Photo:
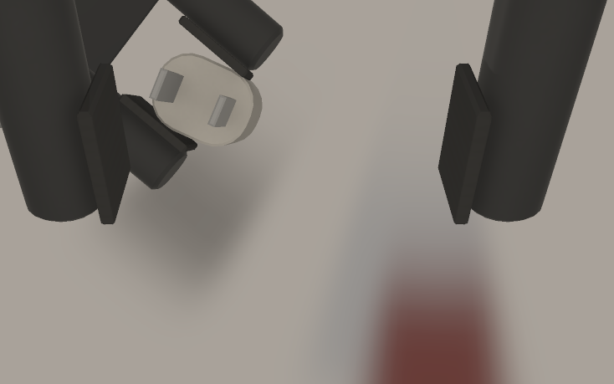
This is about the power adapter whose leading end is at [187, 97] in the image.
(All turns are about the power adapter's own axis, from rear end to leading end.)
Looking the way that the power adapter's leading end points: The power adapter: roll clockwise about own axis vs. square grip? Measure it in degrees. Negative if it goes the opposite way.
15.9
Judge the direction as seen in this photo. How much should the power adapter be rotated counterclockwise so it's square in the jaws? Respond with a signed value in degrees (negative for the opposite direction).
-15.9
